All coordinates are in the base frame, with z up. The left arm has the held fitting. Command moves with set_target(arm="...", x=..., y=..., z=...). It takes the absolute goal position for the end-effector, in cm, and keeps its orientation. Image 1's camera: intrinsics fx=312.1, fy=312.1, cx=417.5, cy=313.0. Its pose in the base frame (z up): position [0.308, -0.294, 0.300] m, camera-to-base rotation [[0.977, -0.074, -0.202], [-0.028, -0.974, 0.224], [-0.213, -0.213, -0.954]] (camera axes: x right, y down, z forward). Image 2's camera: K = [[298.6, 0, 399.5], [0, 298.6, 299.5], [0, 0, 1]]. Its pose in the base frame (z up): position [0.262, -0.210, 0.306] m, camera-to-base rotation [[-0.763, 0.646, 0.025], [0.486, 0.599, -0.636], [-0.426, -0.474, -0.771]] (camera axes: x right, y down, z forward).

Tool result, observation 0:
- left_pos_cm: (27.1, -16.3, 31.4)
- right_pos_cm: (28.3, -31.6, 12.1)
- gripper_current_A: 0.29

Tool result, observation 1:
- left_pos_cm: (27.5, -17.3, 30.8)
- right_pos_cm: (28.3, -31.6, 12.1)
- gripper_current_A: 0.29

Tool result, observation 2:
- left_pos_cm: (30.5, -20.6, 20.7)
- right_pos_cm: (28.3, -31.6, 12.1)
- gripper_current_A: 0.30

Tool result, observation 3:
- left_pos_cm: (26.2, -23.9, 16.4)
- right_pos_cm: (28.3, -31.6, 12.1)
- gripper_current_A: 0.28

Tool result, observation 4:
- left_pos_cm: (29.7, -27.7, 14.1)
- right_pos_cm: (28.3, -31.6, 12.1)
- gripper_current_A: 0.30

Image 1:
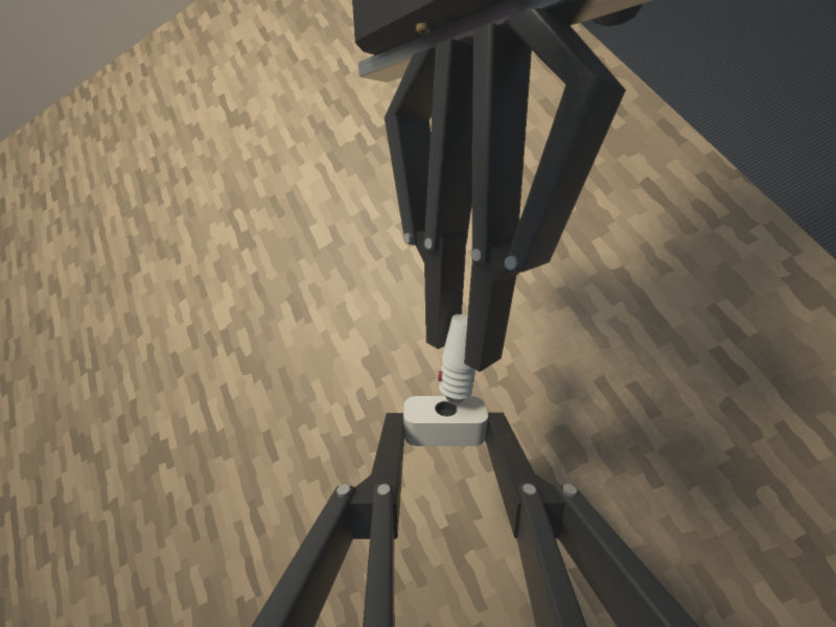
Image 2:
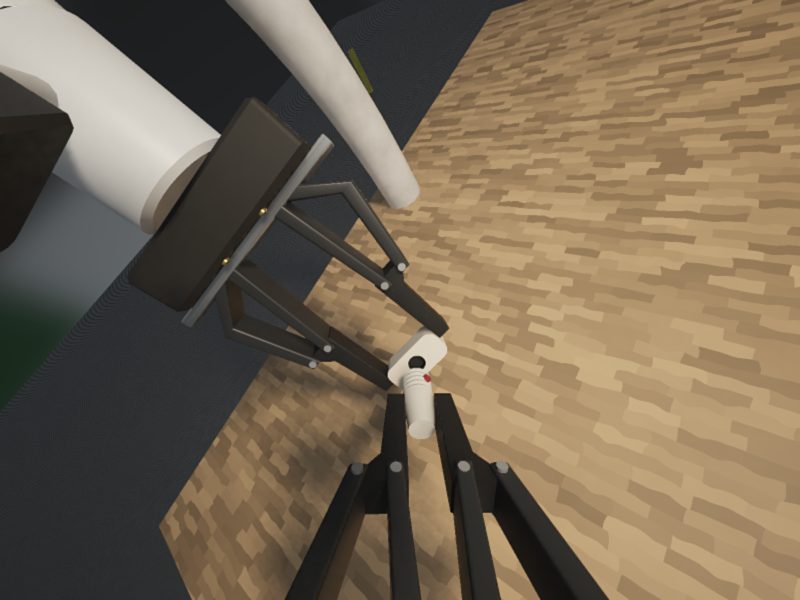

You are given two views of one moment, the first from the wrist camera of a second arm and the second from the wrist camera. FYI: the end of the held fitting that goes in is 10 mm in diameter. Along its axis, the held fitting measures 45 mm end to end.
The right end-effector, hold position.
set_target(arm="right", x=28.3, y=-31.6, z=12.1)

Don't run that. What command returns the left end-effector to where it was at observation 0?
set_target(arm="left", x=27.1, y=-16.3, z=31.4)
